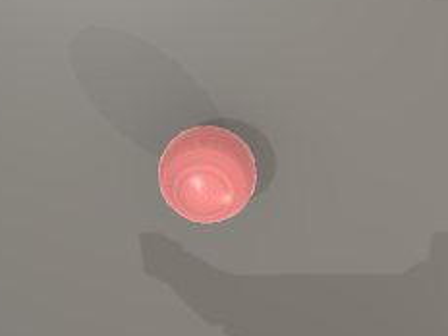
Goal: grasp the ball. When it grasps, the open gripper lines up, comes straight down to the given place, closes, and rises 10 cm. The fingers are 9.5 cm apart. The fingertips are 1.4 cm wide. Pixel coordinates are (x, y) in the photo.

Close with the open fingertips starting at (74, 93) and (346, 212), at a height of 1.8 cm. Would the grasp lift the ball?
Yes.
